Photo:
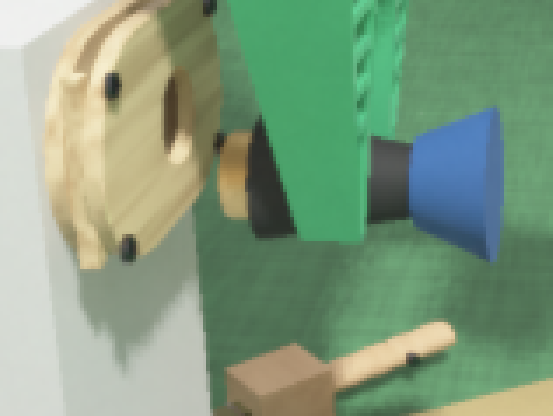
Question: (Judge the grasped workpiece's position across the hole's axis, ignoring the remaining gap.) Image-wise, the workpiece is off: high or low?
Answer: Low
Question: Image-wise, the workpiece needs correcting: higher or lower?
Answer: Higher
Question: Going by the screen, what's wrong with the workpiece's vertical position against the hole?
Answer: It's low
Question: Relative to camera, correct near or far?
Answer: Near
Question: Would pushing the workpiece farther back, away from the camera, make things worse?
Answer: Yes
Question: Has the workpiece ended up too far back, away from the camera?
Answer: Yes
